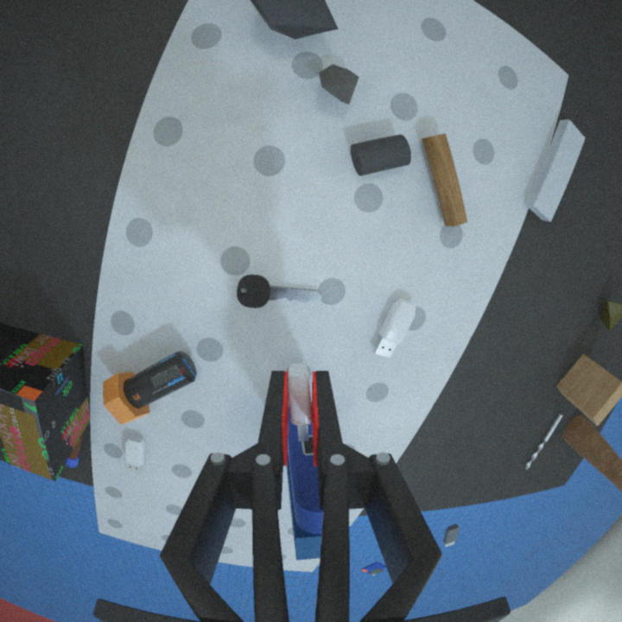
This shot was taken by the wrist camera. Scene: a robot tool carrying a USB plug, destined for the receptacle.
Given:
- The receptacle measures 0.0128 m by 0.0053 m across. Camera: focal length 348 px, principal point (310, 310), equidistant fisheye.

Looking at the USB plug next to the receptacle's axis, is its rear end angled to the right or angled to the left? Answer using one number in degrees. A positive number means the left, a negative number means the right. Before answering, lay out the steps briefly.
Leading end at (303, 433)
30 mm back along its center line: (298, 384)
If it were straight, that would be at (303, 384)
The difference has a component of 4.6 px to the left
At about 2.2 px/mm, that's 4.6 / 2.2 = 2.1 mm
Its rear end leans asin(2.1 / 30) = 4° that way, so its leading end points to the right
Answer: 4
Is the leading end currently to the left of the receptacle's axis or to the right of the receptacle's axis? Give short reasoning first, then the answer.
Leading end at (303, 433), receptacle at (309, 444)
Gap along the axis ≈ 9.4 mm
Pushed straight in, it lands at (303, 446)
Its miss has a component of 5.5 px to the left
Scale that way ≈ 1.93 px/mm
Offset = 5.5 / 1.93 = 2.8 mm
Answer: left
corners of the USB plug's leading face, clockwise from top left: (299, 425), (307, 425), (308, 441), (299, 441)
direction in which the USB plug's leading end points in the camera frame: [0.06, 0.92, 0.38]
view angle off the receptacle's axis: 46°
